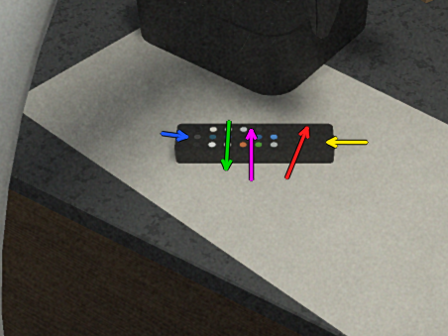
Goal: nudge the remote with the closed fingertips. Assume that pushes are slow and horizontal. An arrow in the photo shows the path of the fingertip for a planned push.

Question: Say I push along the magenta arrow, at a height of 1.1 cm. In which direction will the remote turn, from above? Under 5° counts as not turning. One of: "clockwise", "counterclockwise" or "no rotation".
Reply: clockwise
